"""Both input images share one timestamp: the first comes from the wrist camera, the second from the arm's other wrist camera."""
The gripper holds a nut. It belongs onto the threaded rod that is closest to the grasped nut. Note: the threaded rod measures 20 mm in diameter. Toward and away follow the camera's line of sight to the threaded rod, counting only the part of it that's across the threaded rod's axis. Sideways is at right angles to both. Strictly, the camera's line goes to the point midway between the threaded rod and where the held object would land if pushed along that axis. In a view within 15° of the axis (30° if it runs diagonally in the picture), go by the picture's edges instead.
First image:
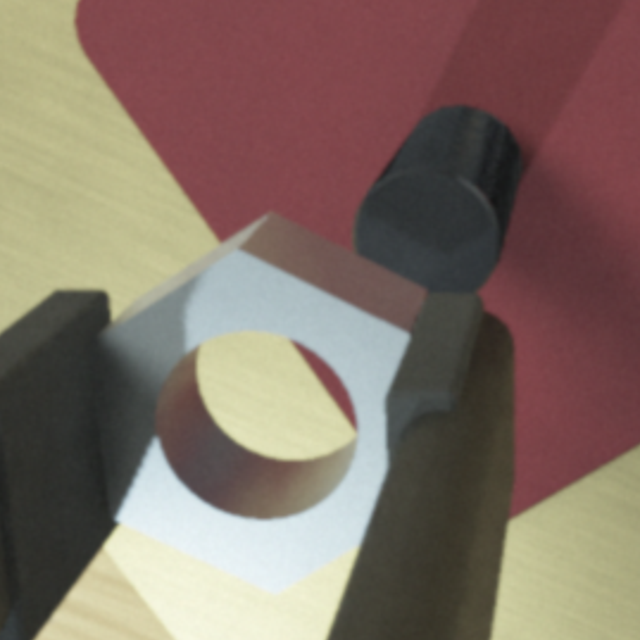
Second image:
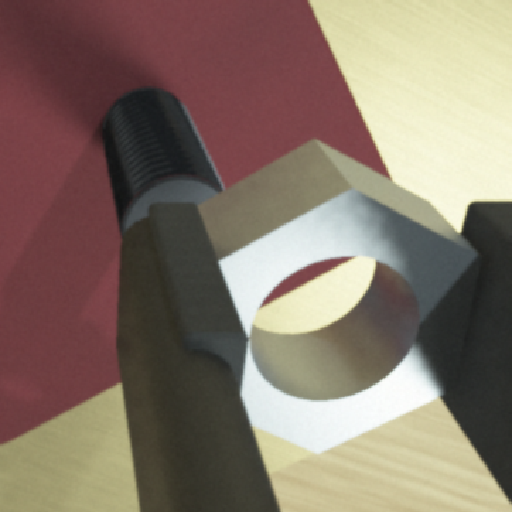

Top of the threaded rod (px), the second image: [178, 230]
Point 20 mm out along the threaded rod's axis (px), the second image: [196, 284]
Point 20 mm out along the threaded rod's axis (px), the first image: [406, 281]
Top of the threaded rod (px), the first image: [425, 241]
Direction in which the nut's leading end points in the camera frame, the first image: [0.00, -0.30, 0.95]
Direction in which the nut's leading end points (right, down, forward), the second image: [-0.01, -0.52, 0.85]
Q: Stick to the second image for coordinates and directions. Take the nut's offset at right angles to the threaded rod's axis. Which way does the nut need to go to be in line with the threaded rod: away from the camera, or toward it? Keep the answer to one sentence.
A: It needs to go away from the camera.
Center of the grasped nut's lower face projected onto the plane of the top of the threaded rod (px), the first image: [335, 299]
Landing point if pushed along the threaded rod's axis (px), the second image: [253, 185]
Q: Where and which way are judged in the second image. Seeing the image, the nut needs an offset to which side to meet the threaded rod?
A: The left
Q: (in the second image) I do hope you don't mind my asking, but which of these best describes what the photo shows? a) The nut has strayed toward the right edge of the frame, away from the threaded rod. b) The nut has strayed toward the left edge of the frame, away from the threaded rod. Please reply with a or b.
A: a
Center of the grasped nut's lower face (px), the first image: [289, 374]
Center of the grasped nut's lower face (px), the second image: [299, 269]
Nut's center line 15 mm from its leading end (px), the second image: [329, 324]
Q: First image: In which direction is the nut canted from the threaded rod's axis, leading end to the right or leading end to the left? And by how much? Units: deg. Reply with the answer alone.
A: Left, 0.3°
